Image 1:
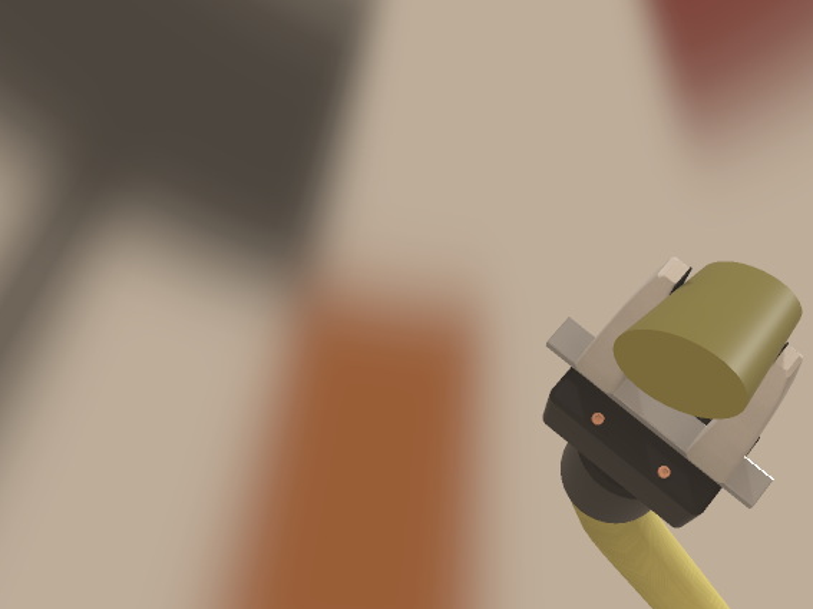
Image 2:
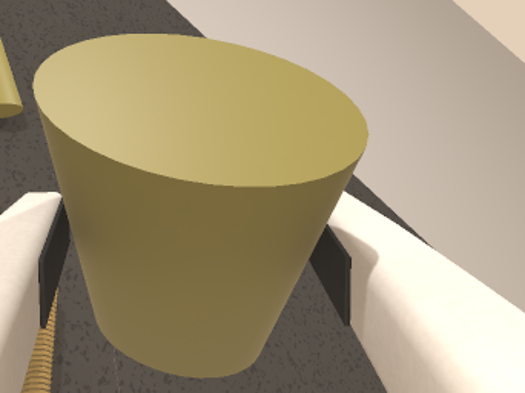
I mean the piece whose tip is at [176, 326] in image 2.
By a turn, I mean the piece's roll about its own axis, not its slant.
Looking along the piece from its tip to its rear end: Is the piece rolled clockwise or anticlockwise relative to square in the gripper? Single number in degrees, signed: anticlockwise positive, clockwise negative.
+13

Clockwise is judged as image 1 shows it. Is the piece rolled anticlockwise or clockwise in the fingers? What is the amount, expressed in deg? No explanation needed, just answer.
Anticlockwise, 13°

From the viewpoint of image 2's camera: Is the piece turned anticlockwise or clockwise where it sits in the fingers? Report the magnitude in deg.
Clockwise, 13°
